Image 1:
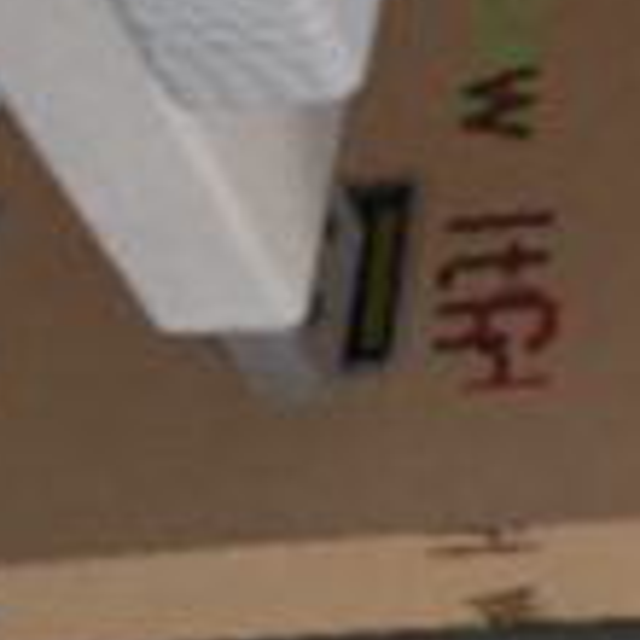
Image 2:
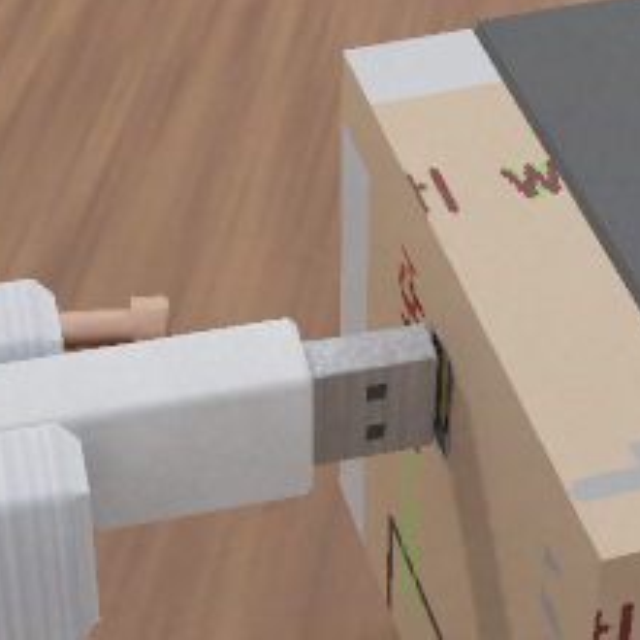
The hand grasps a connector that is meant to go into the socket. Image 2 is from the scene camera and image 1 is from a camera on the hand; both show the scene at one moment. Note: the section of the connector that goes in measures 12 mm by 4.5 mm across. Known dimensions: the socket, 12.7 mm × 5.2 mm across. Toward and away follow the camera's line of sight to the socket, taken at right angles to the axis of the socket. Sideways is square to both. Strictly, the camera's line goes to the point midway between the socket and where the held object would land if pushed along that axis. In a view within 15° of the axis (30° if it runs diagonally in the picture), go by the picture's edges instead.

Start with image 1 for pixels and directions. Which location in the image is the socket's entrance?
(362, 273)

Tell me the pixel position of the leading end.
(313, 317)

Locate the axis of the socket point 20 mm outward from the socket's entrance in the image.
(246, 89)

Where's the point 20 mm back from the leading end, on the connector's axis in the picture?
(209, 132)

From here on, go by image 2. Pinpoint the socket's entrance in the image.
(439, 395)

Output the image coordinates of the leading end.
(429, 384)

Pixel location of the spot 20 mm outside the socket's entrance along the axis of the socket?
(234, 439)

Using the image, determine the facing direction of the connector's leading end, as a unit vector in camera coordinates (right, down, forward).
[0.97, -0.12, 0.21]

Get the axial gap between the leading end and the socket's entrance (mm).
1.8 mm

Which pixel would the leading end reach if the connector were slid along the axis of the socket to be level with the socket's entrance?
(447, 380)

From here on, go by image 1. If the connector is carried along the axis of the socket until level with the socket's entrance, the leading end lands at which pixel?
(323, 332)

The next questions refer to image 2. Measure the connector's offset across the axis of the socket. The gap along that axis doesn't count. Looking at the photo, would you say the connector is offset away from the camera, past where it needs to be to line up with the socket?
No

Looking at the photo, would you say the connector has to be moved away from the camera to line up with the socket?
Yes

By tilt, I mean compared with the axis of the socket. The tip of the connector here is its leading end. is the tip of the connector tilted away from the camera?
no

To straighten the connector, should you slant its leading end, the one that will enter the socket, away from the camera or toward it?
away

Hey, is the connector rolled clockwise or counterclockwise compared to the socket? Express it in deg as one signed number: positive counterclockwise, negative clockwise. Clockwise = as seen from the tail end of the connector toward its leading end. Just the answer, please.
-2.1

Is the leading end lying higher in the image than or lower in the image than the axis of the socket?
higher

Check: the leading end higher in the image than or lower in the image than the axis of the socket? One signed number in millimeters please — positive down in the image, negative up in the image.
-1.2

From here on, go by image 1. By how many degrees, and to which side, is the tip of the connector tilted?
2.9° to the left
